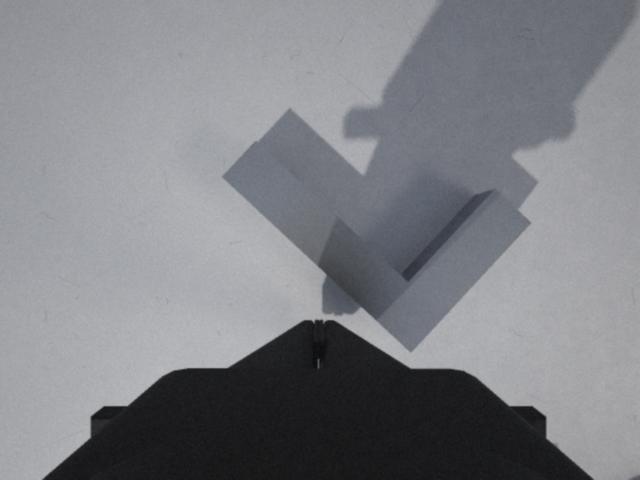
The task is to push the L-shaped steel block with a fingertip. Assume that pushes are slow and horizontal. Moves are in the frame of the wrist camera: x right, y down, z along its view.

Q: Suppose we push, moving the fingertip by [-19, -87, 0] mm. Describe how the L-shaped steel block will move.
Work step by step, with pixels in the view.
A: The push goes from [319, 335] to [282, 166].
In the view, it goes mostly up.
The center of mass is at [374, 248].
The push's line passes left of the center of mass.
Pushing up, left of the center of mass, turns it clockwise.
Answer: It slides, and turns clockwise by about 20° (seen from above).

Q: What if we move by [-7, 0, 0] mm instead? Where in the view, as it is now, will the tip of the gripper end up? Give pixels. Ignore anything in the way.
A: [306, 335]

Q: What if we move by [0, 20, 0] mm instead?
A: [319, 375]

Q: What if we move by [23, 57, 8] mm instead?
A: [361, 438]
